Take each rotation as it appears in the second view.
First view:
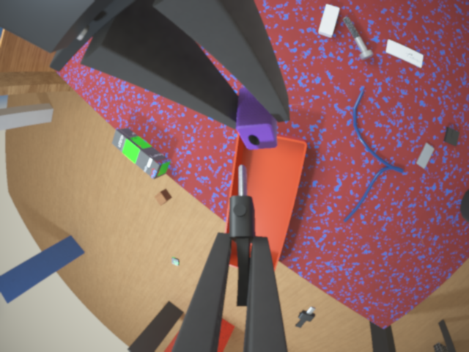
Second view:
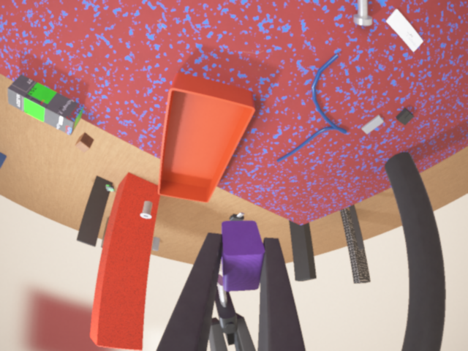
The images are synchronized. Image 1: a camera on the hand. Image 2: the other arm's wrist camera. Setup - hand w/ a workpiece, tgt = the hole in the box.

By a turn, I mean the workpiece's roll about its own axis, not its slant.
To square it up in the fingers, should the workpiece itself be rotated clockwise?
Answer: No
